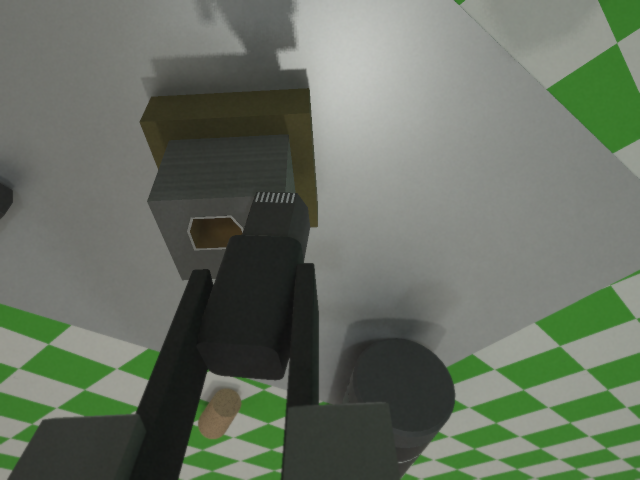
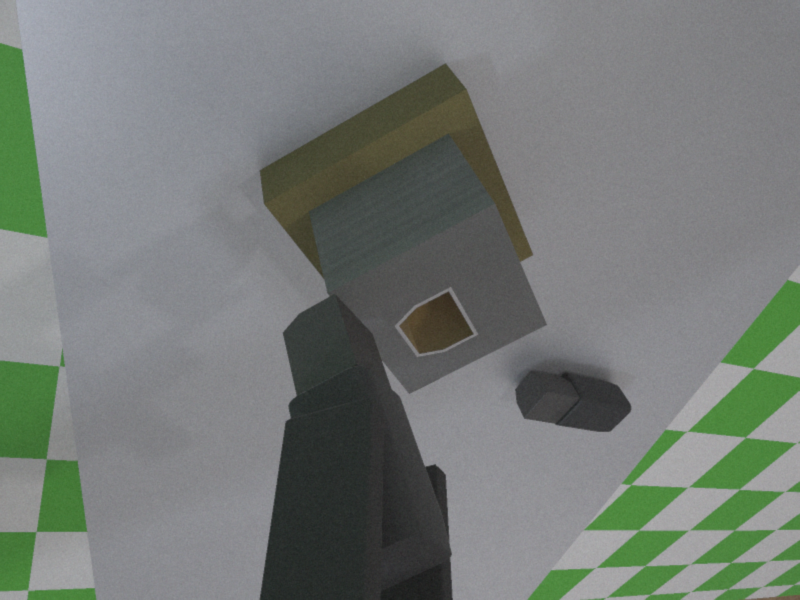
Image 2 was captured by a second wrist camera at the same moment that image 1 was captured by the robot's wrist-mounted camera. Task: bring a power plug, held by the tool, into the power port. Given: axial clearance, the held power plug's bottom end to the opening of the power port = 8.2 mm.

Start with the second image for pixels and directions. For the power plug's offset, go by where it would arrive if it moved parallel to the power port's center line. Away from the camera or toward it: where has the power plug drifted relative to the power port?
Toward it
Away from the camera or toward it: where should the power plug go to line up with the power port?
Away from it
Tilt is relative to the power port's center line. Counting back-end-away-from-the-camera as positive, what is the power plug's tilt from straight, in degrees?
7 degrees
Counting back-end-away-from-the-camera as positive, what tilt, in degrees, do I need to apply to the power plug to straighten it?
-7 degrees
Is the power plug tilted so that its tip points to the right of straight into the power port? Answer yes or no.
no
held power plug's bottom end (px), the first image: [280, 209]
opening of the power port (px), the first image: [216, 233]
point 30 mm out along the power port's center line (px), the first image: [200, 316]
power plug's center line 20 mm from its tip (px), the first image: [265, 268]
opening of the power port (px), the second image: [435, 326]
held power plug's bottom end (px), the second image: [325, 329]
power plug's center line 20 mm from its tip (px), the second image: [351, 420]
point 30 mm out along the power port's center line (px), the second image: [481, 439]
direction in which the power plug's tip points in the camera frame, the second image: [-0.29, -0.72, 0.63]
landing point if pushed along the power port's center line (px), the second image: [320, 301]
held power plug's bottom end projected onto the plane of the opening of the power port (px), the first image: [281, 189]
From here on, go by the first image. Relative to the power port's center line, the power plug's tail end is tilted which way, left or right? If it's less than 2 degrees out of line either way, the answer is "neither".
left
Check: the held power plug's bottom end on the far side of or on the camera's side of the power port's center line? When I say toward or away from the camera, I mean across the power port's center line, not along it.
camera's side
